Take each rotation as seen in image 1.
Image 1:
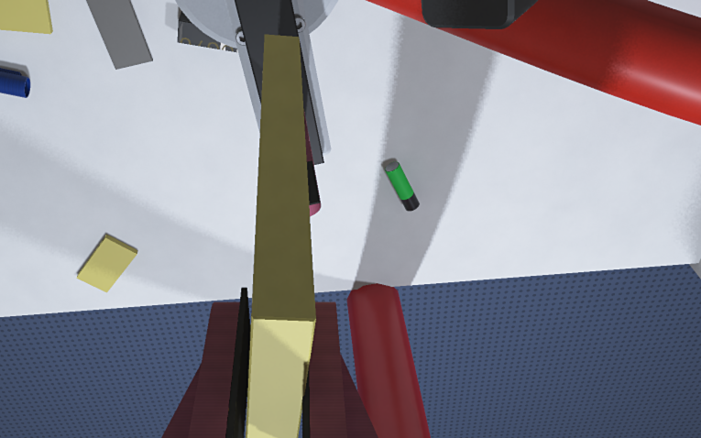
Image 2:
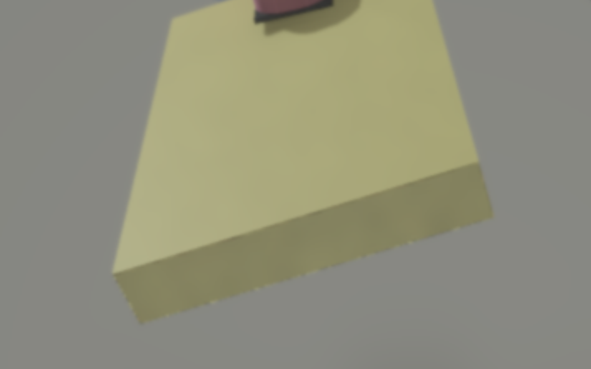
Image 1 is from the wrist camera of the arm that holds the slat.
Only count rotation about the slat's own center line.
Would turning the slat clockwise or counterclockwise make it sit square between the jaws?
Counterclockwise
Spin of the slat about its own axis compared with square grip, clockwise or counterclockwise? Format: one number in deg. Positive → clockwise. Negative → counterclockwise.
5
